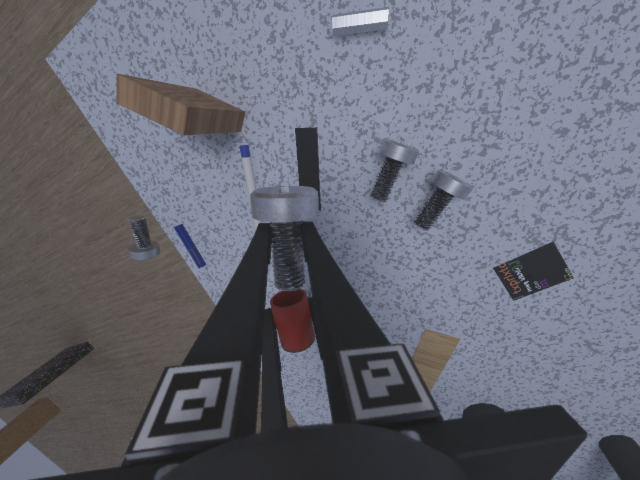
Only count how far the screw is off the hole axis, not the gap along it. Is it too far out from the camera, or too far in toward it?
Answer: Too far in toward the camera, 4.3 mm.

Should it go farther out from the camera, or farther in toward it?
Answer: Farther out from the camera, 4.3 mm.

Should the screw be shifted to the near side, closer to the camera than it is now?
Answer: No

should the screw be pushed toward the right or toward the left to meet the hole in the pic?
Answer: toward the left

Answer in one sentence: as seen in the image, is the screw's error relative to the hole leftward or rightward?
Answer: Its error is rightward.

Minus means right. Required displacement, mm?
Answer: 3.0 mm

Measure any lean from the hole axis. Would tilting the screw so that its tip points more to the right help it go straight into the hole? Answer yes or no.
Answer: yes

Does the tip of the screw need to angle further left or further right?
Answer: Further right

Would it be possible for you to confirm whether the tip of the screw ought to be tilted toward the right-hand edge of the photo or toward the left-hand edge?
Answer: It ought to be tilted toward the right-hand edge.
